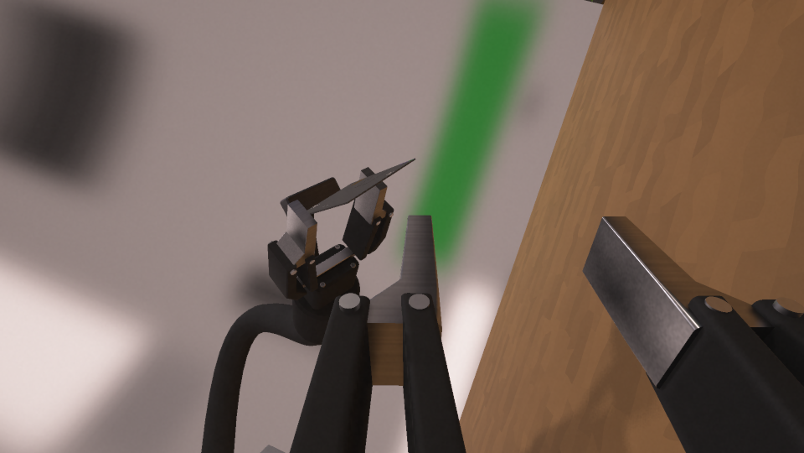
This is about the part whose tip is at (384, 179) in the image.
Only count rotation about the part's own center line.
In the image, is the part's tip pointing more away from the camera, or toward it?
Toward
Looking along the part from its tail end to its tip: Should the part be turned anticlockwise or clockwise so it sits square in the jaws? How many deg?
5 deg anticlockwise
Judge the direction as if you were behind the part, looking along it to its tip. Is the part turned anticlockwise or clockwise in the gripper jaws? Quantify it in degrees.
5 deg clockwise
